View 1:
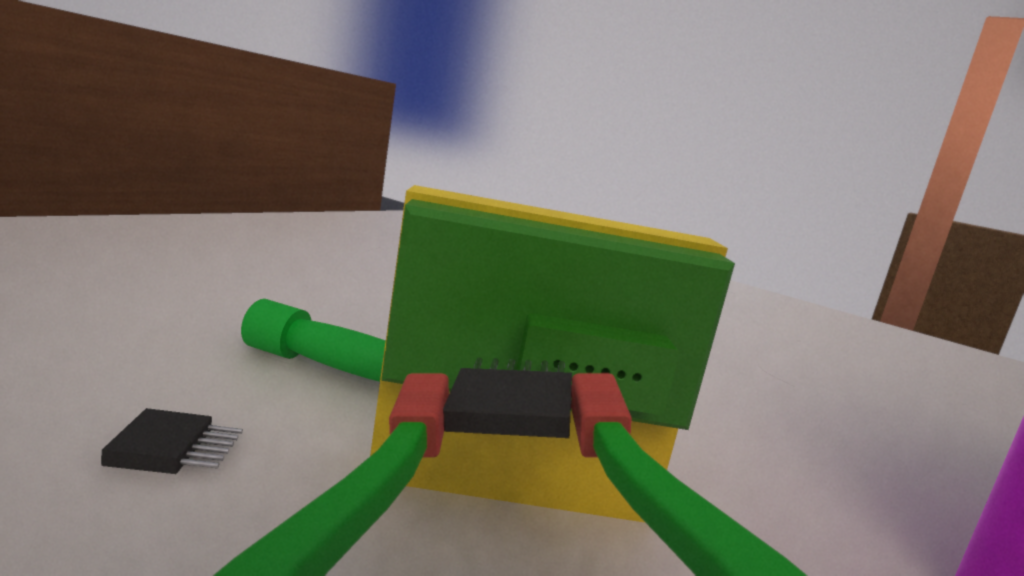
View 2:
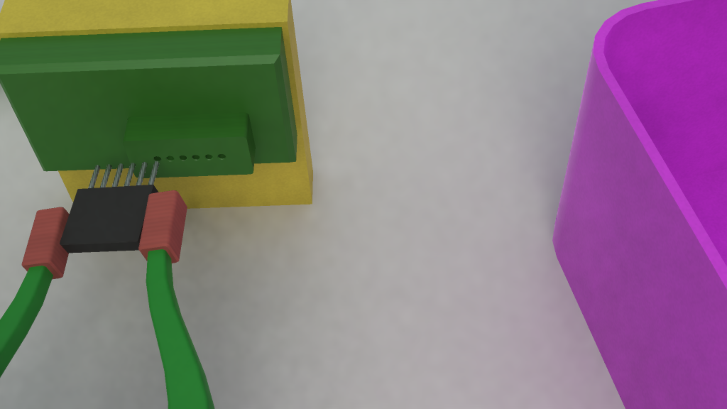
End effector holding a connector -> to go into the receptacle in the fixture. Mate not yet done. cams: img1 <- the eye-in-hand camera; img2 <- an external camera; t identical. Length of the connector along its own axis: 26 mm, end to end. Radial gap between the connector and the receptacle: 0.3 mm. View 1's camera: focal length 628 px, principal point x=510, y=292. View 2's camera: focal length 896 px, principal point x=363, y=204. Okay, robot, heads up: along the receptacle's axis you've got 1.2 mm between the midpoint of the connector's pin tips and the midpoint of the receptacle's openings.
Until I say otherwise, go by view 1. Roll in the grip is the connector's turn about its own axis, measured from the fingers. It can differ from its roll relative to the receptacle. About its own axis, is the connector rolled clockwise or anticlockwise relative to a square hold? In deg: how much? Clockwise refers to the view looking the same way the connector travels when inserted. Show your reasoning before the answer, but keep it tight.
Across its leading end, its midline runs from x=477, y=360 to x=563, y=363
Square in the fingers, that would run from x=477, y=360 to x=563, y=364
So it's rolled about 0°
=> 0°
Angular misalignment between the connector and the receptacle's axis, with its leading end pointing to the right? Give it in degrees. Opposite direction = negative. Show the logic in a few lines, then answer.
Leading end at x=520, y=362
20 mm back along its center line: x=509, y=406
If it were straight, that would be at x=523, y=402
The difference has a component of 13.9 px to the left
At about 5.5 px/mm, that's 13.9 / 5.5 = 2.5 mm
Its back end leans asin(2.5 / 20) = 7° that way, so its leading end points to the right
=> 7
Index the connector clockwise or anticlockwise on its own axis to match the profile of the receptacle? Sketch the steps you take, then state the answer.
Across its leading end, its midline runs from x=477, y=360 to x=563, y=363
Matched to the receptacle, that would run from x=477, y=353 to x=563, y=371
So it's rolled about 10° anticlockwise
=> Clockwise
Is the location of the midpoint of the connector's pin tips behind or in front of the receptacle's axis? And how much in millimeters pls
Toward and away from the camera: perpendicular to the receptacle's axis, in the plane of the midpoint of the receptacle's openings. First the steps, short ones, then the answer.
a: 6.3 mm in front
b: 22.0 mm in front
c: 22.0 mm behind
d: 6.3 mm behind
View 1: leading end at x=520, y=362, receptacle at x=597, y=371
View 2: leading end at x=127, y=164, receptacle at x=189, y=158
Let g be the gap along the axis, d the offset away from view 1's camera, and s the offset to the right in view 1
s ≈ -15.7 mm
In view 1 it looks -7.3 mm out along the axis: 0.4 g + 0.91 d + 0.13 s = -7.3
In view 2 it looks 4.2 mm out along the axis: 0.76 g + 0.5 d - 0.41 s = 4.2
Solving: g = 1.2 mm, d = -6.3 mm
=> a
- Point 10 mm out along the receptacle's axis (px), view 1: x=604, y=390
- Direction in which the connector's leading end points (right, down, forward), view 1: [0.11, -0.30, 0.95]
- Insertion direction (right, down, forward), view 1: [-0.01, -0.26, 0.97]
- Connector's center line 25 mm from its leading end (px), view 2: x=103, y=243
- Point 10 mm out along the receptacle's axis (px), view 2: x=185, y=186
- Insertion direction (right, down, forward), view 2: [-0.01, -0.79, 0.62]
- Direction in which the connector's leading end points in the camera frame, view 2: [0.09, -0.82, 0.56]
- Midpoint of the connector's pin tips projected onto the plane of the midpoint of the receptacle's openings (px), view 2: x=127, y=161
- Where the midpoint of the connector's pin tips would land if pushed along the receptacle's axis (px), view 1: x=520, y=359
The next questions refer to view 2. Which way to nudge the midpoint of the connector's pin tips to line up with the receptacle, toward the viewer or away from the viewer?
Toward
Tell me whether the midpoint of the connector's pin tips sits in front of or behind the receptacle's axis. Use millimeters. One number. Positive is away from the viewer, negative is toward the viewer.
5.7
